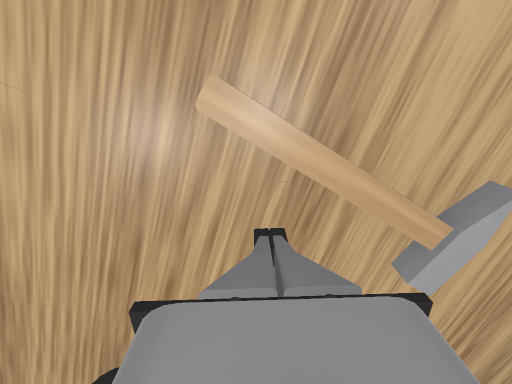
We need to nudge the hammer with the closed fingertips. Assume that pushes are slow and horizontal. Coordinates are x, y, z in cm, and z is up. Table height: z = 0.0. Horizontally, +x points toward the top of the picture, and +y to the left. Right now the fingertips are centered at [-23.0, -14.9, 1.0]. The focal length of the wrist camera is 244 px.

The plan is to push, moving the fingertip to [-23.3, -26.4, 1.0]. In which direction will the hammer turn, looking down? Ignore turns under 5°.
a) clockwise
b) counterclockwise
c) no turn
a

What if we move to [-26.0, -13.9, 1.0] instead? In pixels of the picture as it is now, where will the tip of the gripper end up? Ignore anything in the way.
[253, 275]

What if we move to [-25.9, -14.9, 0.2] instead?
[267, 265]
